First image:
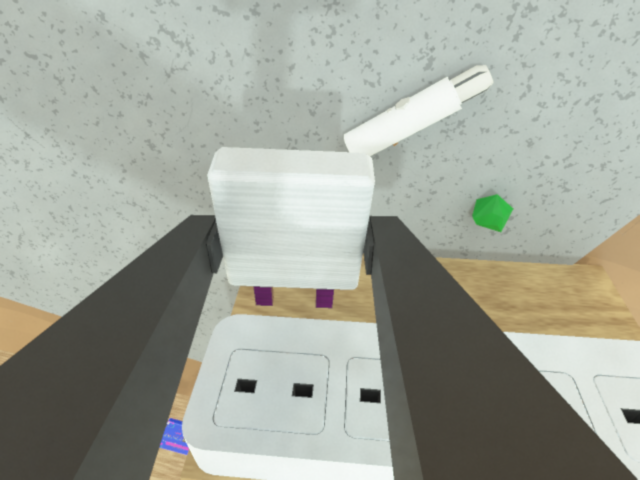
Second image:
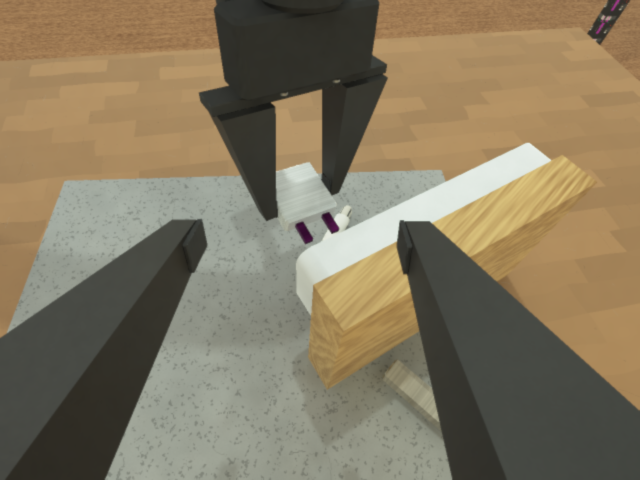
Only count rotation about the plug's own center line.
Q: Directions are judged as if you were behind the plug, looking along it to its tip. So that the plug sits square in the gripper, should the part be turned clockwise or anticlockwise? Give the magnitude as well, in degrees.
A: 0°

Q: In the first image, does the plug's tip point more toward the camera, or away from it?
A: Away
